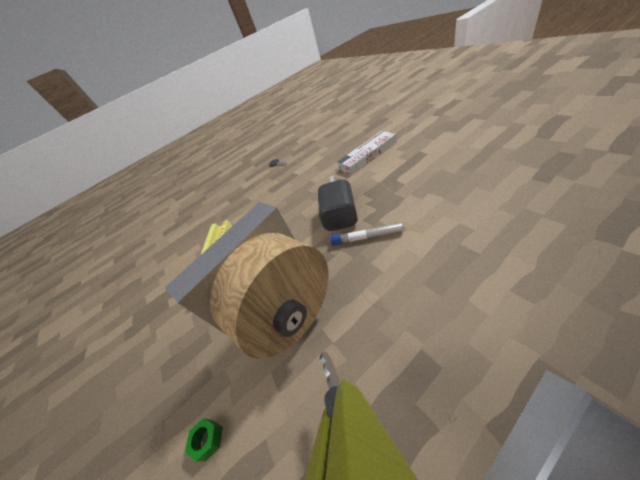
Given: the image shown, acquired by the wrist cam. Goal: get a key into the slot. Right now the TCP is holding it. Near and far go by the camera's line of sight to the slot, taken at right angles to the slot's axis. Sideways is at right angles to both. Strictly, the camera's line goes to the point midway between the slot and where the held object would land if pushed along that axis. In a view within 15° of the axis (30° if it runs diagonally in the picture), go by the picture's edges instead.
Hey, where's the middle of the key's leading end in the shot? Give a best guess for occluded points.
(323, 353)
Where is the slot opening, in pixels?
(294, 320)
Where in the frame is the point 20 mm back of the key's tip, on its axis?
(334, 385)
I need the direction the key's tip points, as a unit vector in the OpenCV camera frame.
[-0.26, -0.41, 0.87]
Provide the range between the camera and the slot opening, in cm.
16.3 cm
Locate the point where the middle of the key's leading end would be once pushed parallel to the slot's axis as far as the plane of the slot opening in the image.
(290, 327)
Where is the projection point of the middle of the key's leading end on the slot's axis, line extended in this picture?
(327, 345)
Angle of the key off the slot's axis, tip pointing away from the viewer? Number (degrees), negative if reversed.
20
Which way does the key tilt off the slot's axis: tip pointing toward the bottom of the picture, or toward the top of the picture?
Up
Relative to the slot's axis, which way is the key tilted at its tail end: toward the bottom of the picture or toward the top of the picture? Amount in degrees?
Down, 26°
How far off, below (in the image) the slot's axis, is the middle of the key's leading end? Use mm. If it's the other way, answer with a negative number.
5
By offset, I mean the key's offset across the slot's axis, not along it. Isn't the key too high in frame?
No
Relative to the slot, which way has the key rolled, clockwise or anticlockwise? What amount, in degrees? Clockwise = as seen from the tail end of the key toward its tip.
Can't tell exactly from this view: probably between 6° clockwise and 28° anticlockwise. A closer look or another angle would help.
